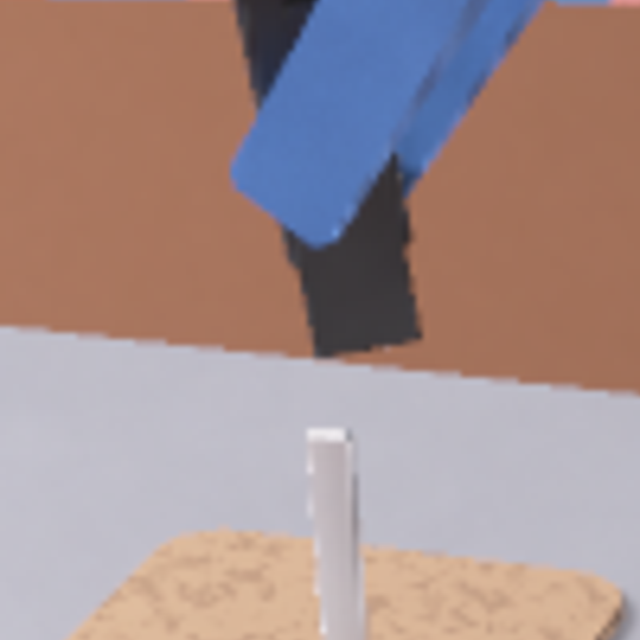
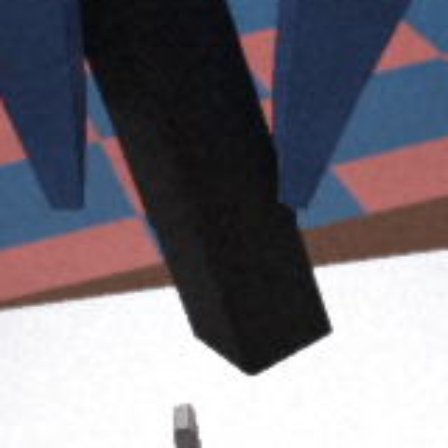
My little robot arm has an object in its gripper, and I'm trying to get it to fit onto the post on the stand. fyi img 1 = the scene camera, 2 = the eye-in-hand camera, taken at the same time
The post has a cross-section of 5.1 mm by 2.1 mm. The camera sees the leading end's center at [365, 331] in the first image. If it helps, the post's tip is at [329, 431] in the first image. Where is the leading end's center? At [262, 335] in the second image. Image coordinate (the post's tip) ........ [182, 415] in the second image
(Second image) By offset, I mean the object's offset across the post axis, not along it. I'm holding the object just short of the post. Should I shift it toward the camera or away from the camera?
I should shift it away from the camera.
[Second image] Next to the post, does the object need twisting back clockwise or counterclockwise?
clockwise
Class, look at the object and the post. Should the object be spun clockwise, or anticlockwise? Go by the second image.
clockwise
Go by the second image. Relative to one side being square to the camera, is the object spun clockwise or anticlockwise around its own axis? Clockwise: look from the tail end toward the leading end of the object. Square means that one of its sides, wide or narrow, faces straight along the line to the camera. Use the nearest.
anticlockwise
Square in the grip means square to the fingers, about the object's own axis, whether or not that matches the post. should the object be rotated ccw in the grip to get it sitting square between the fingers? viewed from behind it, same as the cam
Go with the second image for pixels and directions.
no
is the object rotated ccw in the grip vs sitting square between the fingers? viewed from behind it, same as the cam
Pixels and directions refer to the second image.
yes
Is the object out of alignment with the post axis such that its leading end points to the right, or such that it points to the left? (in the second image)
right
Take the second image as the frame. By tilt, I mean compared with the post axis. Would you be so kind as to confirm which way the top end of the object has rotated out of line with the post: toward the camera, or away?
Away
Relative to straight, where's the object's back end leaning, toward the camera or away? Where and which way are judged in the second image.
It's leaning away from the camera.
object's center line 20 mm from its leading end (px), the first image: [336, 176]
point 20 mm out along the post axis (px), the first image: [316, 264]
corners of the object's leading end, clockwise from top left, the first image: [309, 320], [415, 301], [423, 342], [315, 362]
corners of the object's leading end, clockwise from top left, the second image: [191, 337], [273, 293], [337, 333], [250, 381]
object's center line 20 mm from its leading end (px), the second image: [194, 143]
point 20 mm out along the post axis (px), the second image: [147, 231]
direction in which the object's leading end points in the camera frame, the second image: [0.31, 0.86, 0.40]
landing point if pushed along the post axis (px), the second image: [275, 411]
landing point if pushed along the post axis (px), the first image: [370, 400]
